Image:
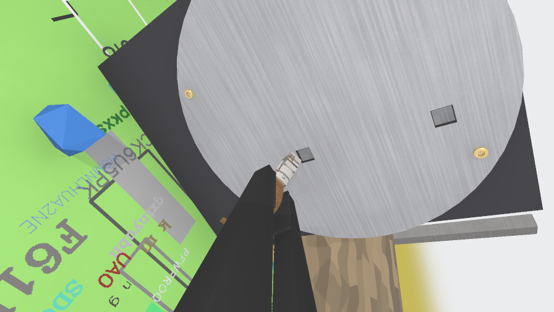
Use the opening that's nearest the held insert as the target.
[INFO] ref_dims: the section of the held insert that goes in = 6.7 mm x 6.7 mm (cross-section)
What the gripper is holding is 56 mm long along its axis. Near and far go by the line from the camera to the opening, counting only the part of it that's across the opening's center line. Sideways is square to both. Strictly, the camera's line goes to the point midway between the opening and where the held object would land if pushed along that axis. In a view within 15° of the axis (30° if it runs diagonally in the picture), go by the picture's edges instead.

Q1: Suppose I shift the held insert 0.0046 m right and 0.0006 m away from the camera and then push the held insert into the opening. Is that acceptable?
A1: No. Tilt the held insert's tail end 13 degrees toward the camera, pivoting on its tip. Roll it 21 degrees clockwise, as seen from its tail end. Then make that move, and push it straight in.
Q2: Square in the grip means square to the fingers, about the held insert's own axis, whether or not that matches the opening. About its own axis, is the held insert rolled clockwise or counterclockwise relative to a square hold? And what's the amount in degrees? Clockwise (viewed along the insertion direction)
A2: Counterclockwise, 21 degrees
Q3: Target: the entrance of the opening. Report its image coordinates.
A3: (305, 155)
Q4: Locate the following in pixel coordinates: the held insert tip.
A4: (293, 158)
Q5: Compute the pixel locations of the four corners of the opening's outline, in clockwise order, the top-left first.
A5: (296, 151), (308, 147), (314, 159), (301, 162)
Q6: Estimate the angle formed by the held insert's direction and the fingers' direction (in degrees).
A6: 30 degrees
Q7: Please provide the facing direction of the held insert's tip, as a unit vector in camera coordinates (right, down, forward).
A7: [0.43, -0.62, 0.66]
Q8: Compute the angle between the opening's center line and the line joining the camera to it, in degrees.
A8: 34 degrees
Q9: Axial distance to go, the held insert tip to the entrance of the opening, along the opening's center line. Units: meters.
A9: 0.0087 m
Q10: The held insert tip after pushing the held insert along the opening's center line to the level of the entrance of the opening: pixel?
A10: (297, 150)
